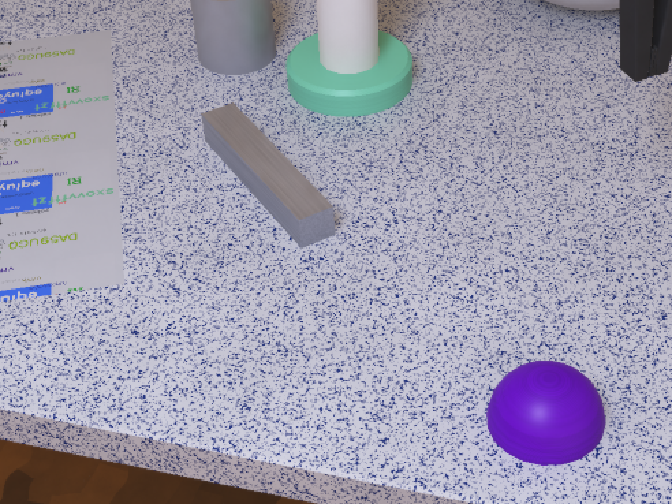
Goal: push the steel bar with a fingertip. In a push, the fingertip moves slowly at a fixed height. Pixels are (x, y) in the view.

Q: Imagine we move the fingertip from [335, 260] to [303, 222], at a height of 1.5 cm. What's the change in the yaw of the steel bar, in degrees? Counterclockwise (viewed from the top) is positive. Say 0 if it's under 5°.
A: 0
